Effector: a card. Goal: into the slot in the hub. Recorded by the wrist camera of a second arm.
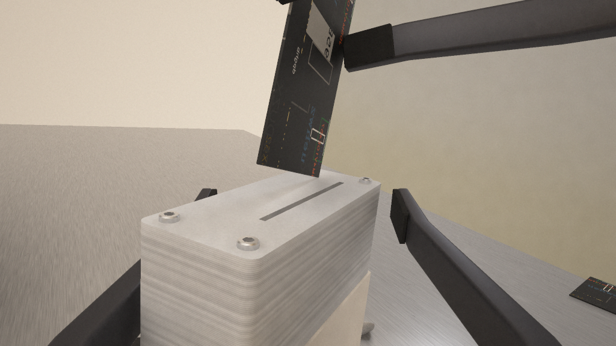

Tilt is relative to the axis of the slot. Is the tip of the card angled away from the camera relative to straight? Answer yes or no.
no

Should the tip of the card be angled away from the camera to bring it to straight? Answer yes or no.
yes

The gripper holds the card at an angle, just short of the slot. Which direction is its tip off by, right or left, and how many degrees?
Left, 6 degrees

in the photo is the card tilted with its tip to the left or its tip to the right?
left

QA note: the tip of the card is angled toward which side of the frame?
Left

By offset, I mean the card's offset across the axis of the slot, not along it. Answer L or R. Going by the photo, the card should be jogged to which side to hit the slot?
R

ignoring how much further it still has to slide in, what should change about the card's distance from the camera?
make it closer
